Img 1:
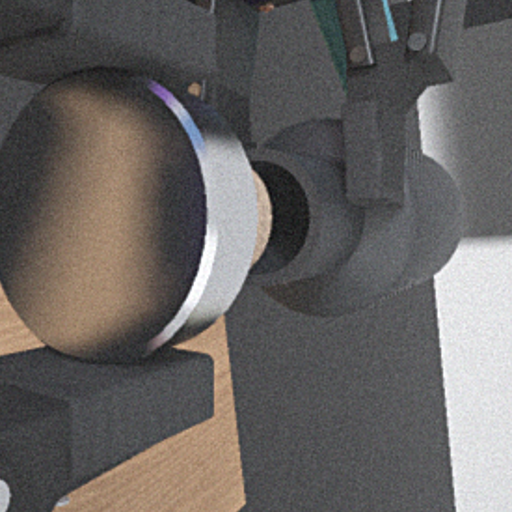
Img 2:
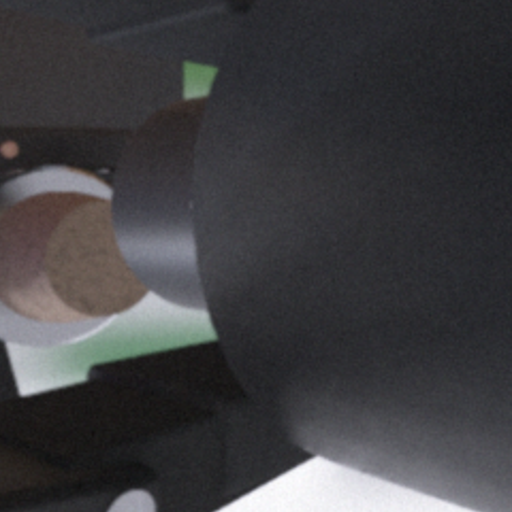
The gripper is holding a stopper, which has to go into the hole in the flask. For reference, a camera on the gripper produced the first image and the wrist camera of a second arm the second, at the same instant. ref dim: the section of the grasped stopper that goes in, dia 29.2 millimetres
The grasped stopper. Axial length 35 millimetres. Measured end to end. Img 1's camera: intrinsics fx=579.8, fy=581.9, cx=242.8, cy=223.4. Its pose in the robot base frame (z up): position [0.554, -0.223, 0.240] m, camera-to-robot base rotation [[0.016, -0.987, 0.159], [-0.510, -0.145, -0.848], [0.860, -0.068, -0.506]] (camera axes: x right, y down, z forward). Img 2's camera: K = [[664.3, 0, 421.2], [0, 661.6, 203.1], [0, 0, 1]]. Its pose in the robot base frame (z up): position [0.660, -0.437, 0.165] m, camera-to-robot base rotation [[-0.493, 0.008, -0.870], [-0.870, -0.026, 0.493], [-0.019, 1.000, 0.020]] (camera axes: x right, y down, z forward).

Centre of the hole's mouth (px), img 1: (256, 217)
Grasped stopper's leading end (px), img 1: (213, 217)
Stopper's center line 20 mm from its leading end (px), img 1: (150, 216)
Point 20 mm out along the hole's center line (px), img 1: (216, 217)
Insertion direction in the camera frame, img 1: [0.48, -0.01, 0.88]
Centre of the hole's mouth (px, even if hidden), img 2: (216, 203)
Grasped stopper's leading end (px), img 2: (107, 258)
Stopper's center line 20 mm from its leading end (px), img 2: (63, 256)
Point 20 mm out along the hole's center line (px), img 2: (152, 203)
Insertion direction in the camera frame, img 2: [0.78, 0.00, -0.62]
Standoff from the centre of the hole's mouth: 39 mm
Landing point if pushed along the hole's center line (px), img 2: (220, 270)
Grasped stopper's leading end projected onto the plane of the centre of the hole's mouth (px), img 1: (297, 217)

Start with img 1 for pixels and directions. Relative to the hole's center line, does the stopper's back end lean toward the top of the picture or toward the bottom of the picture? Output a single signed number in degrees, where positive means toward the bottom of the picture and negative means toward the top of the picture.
0

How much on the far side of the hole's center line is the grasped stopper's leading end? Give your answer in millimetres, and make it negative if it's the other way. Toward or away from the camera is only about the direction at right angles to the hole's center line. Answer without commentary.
-11

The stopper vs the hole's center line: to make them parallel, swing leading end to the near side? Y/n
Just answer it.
Yes

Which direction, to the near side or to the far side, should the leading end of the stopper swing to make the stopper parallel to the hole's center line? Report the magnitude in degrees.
Near side, 2°

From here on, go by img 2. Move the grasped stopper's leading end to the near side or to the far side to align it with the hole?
Near side

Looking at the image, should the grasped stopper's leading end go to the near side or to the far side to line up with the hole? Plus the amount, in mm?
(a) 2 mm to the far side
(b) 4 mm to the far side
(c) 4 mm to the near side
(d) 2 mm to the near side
d
